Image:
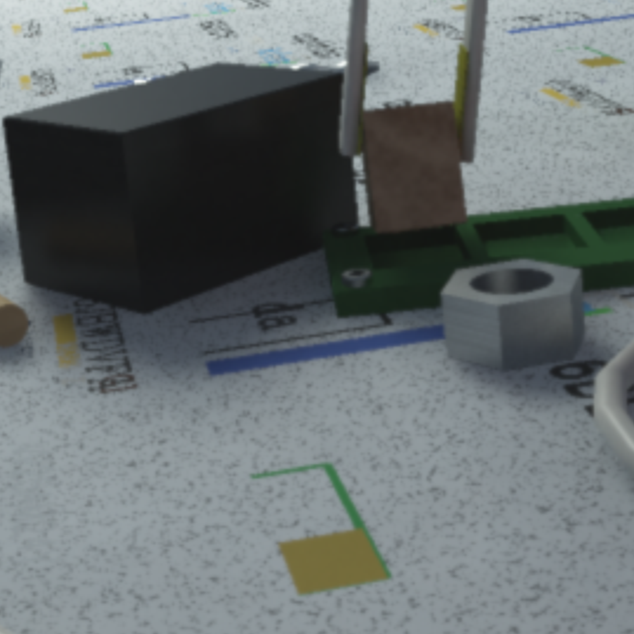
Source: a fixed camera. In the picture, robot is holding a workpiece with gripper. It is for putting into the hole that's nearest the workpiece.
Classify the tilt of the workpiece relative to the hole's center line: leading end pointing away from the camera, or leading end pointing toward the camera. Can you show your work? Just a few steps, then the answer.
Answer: If it were straight, the workpiece would be seen about 74° from end-on
It's seen about 87° from end-on
Its rear end leans 87 - 74 = 13° away from the camera, so its leading end points toward the camera
Final answer: toward
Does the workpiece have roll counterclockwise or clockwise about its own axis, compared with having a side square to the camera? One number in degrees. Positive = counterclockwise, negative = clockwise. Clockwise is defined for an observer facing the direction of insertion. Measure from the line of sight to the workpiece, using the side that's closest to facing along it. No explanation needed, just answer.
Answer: 5
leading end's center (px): [417, 225]
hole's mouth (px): [416, 246]
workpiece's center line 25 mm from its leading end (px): [404, 120]
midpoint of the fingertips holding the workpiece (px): [405, 153]
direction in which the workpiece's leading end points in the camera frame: [0.11, 0.99, -0.03]
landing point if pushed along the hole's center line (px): [418, 245]
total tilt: 12 deg
